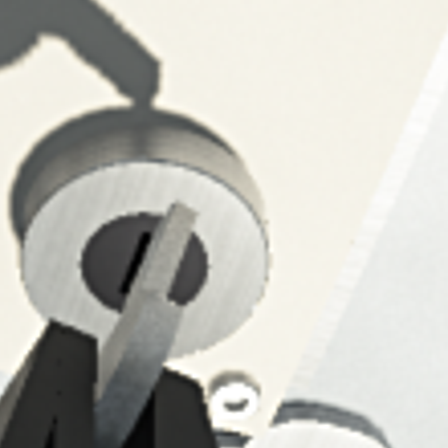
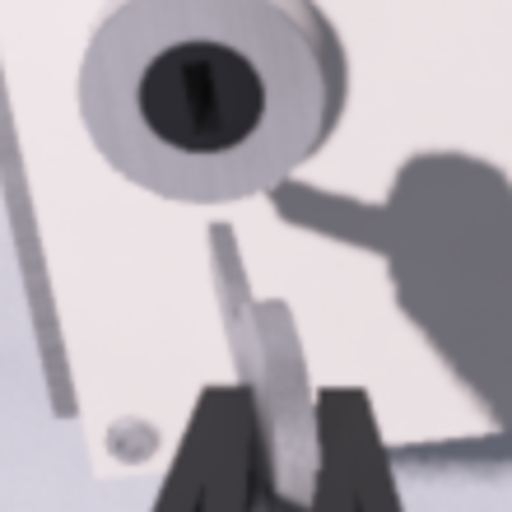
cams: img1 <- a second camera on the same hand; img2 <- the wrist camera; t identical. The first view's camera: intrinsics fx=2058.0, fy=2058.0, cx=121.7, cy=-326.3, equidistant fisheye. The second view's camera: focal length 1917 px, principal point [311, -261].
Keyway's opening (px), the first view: [144, 265]
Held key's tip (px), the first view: [174, 220]
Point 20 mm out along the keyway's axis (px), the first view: [142, 377]
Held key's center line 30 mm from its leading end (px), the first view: [110, 379]
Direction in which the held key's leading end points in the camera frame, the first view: [0.21, -0.24, 0.95]
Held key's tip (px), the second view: [219, 231]
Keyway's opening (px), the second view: [201, 97]
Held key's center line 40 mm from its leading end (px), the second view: [283, 469]
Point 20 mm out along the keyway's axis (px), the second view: [186, 196]
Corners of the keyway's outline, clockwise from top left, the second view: [180, 63], [209, 60], [222, 130], [193, 134]
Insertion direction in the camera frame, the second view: [0.02, -0.31, 0.95]
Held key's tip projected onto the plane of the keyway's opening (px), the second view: [223, 190]
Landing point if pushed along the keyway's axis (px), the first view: [174, 178]
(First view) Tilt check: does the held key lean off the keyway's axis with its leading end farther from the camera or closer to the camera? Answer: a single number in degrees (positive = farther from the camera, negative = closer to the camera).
4
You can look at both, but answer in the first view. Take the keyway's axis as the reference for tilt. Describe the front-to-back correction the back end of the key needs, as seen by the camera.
Leaning away from the camera
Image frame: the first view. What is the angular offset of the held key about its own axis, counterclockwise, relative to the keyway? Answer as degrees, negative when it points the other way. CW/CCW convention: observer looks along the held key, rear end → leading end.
-10
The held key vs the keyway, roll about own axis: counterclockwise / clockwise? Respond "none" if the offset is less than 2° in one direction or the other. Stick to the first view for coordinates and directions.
Clockwise
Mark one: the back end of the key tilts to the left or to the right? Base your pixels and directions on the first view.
left
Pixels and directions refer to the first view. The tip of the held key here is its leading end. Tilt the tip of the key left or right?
Left
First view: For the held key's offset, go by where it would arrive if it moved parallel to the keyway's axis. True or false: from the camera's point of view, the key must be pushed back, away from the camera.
True
